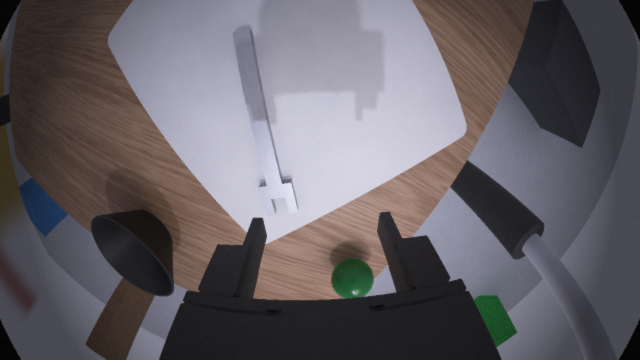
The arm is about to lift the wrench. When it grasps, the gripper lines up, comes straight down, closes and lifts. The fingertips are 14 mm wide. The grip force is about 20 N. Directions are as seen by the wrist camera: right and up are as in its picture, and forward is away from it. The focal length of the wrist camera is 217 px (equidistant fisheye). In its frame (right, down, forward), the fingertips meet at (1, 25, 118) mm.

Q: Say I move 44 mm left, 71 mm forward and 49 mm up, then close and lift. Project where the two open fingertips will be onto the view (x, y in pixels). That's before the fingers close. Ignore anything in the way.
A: (238, 154) and (306, 150)

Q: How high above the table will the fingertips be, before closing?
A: 5 mm

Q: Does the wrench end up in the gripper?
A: Yes

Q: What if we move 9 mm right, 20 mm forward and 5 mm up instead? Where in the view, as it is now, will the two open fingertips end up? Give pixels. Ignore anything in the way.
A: (286, 212) and (383, 207)

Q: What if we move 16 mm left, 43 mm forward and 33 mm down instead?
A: (261, 255) and (341, 253)
